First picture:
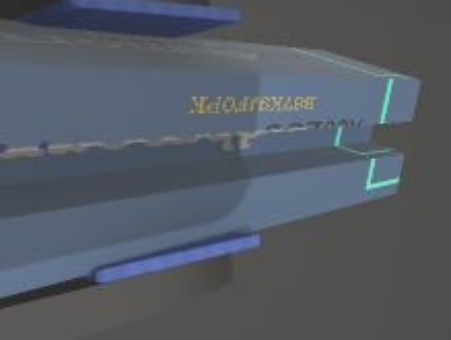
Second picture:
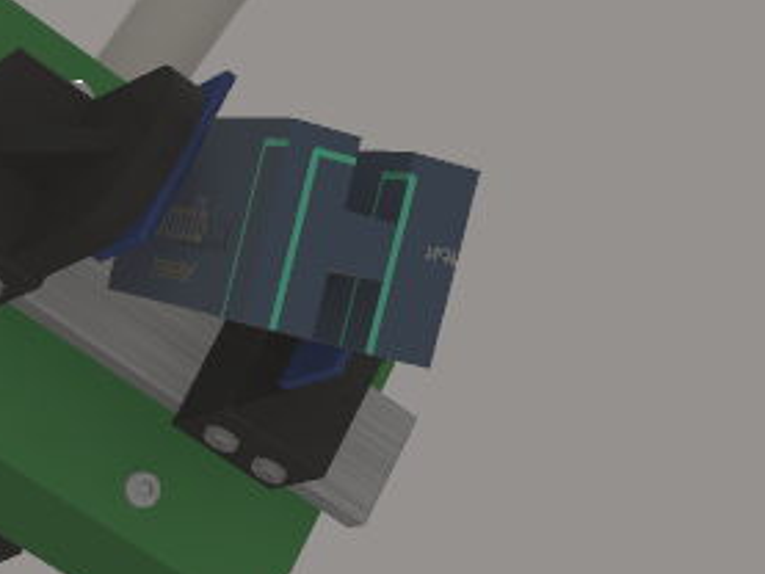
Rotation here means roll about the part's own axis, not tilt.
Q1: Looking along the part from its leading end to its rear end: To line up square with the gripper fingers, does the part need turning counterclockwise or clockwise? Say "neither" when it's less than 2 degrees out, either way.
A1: clockwise

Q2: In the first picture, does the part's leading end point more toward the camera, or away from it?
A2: away
